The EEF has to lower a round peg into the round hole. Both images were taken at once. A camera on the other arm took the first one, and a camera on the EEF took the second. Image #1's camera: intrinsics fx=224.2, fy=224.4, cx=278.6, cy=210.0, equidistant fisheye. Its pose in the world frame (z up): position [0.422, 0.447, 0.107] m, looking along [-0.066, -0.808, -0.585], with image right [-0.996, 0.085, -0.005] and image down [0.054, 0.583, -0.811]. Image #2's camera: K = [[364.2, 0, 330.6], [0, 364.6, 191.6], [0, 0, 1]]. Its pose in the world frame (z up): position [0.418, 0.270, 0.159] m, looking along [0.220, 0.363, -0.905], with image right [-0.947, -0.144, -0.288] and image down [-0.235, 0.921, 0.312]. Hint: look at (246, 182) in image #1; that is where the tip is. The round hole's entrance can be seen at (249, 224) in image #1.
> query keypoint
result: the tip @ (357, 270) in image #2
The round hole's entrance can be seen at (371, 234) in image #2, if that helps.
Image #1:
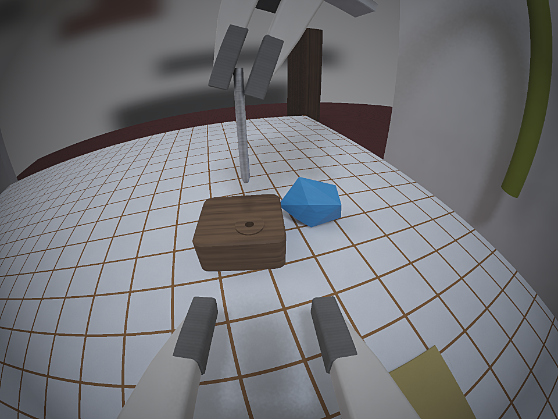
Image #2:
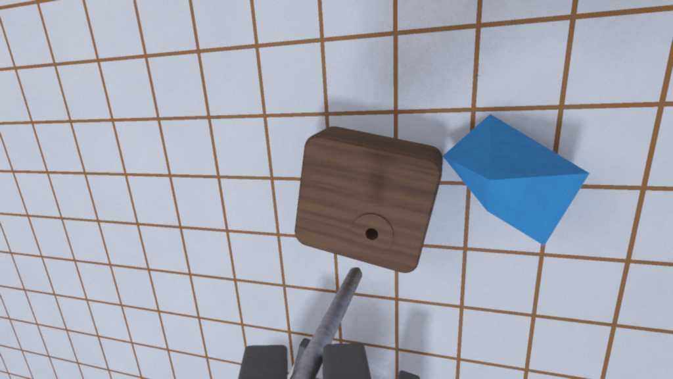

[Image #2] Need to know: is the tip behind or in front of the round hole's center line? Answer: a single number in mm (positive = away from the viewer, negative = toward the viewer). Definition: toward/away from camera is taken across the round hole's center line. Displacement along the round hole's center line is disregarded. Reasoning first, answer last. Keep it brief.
Image #2: tip at (357, 270), round hole at (371, 234)
Image #1: tip at (246, 182), round hole at (249, 224)
Let g be the gap along the axis, d the offset away from image #2's camera, and s the offset to the right in image #2
s ≈ 0.6 mm
In image #2 it looks 13.7 mm out along the axis: 0.46 g + 0.89 d = 13.7
In image #1 it looks 22.8 mm out along the axis: 0.78 g - 0.6 d - 0.17 s = 22.8
Solving: g = 29.5 mm, d = 0.2 mm
Final answer: +0.2

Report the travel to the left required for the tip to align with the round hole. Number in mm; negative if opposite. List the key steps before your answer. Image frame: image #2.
Tip at (357, 270), round hole at (371, 234)
Gap along the axis ≈ 29.6 mm
Pushed straight in, it lands at (372, 235)
Its miss has a component of 1.4 px to the right
Scale that way ≈ 2.38 px/mm
Offset = 1.4 / 2.38 = 0.6 mm
Final answer: +0.6

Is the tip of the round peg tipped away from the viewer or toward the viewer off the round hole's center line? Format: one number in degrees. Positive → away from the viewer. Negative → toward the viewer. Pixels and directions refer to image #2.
+5
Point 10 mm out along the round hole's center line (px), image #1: (248, 211)
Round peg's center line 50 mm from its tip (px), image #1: (239, 87)
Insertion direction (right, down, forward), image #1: [0.01, 0.81, 0.59]
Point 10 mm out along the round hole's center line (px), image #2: (367, 244)
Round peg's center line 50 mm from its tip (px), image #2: (308, 366)
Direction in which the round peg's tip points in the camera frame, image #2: [0.28, -0.23, 0.93]
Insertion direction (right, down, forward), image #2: [0.29, -0.31, 0.91]
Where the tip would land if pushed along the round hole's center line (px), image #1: (250, 224)
